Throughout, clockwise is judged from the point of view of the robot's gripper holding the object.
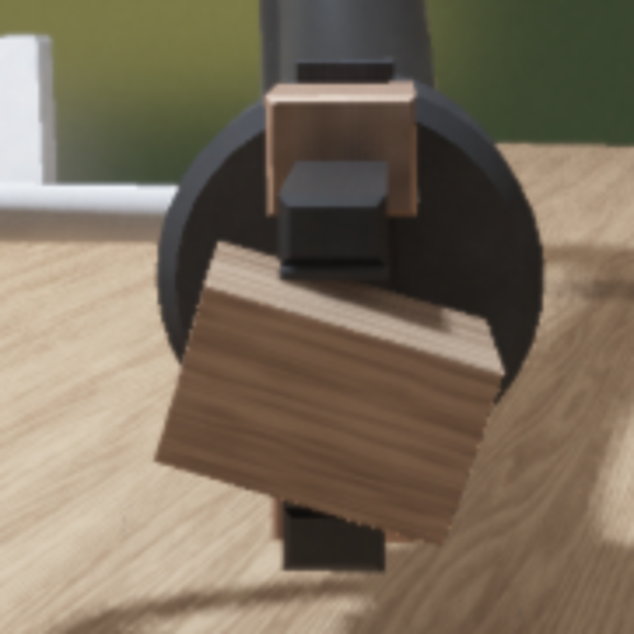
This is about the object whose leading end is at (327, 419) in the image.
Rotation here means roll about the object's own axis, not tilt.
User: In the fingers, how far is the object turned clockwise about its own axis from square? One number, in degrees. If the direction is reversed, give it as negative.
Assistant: -17.3
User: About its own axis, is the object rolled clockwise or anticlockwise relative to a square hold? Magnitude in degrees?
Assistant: 17.3° anticlockwise
